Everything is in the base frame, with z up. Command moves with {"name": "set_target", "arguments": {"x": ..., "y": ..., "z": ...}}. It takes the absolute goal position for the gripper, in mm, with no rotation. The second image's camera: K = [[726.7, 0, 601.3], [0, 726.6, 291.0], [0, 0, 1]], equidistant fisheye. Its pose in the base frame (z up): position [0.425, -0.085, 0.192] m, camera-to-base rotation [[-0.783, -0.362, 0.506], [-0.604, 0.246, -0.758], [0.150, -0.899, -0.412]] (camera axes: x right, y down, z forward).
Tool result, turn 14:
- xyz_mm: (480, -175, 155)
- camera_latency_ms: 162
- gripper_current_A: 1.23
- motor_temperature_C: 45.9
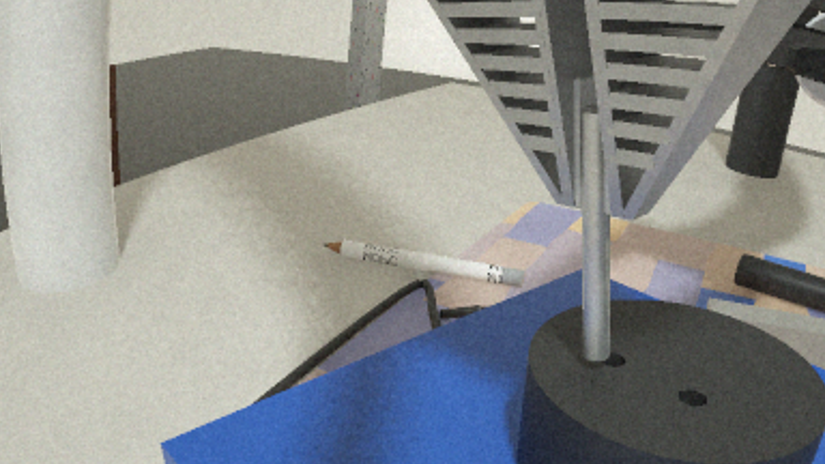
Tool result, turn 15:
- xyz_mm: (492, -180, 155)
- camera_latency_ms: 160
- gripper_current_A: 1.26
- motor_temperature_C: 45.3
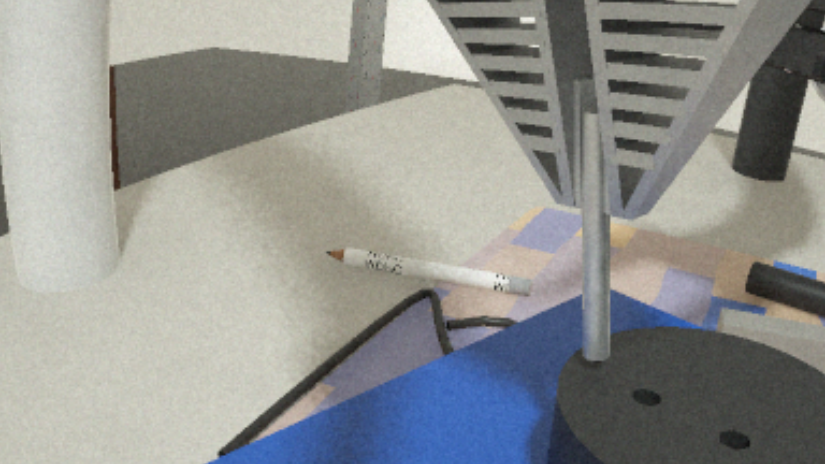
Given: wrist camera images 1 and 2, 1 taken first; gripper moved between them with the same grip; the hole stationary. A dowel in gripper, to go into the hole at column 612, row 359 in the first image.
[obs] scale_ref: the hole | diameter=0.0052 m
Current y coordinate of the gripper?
-180 mm
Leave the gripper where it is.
{"name": "set_target", "arguments": {"x": 492, "y": -180, "z": 155}}
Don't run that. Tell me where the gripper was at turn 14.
(480, -175, 155)
